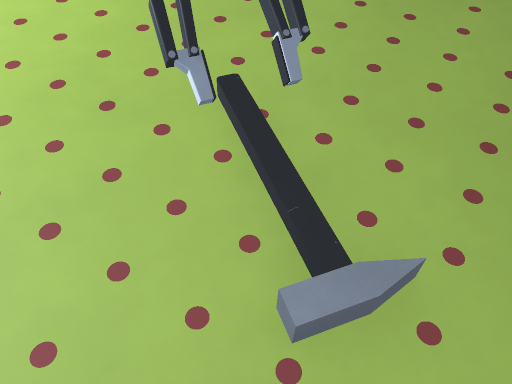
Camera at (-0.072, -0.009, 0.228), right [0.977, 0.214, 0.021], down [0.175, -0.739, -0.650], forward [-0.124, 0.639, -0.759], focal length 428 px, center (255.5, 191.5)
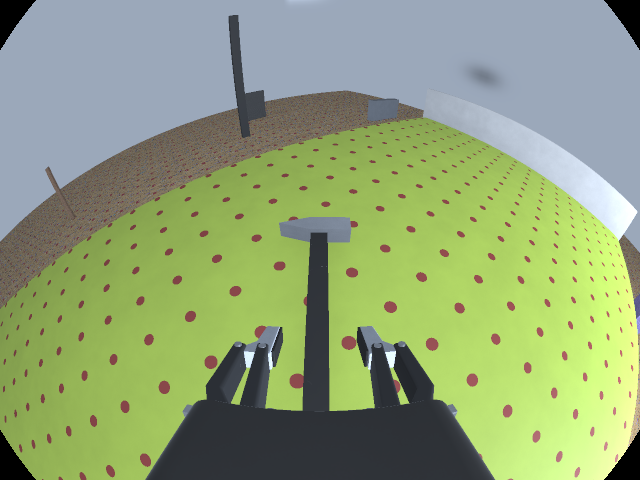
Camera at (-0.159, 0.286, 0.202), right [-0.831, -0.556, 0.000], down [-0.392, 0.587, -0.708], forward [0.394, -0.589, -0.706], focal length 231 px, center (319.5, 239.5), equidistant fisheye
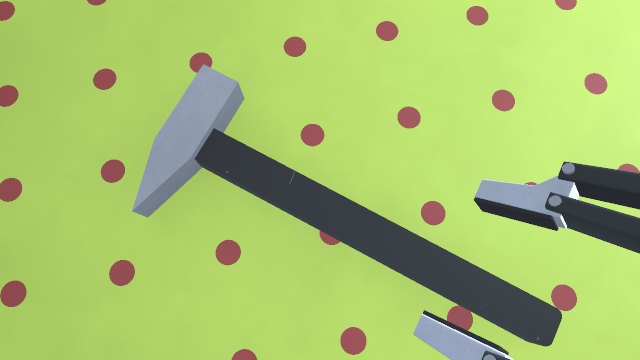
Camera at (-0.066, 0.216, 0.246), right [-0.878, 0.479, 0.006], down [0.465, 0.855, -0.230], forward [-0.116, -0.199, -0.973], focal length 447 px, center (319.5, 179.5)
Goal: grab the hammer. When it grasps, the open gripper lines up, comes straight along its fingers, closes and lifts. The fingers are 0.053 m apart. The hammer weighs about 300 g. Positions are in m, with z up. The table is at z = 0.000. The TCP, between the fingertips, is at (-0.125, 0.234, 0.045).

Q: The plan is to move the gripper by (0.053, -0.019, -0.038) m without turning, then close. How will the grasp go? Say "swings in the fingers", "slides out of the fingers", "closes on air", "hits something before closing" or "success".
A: hits something before closing

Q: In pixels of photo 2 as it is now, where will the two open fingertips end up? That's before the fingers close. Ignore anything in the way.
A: (258, 304) and (312, 305)
